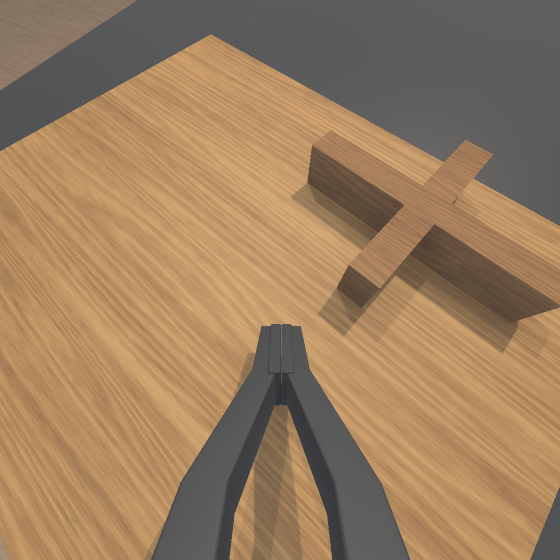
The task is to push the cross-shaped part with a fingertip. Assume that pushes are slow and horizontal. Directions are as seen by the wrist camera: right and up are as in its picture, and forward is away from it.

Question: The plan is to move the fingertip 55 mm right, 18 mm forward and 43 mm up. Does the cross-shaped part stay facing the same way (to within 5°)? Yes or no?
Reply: Yes

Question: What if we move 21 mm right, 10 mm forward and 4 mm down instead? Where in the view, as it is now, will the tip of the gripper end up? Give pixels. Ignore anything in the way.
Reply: (317, 343)
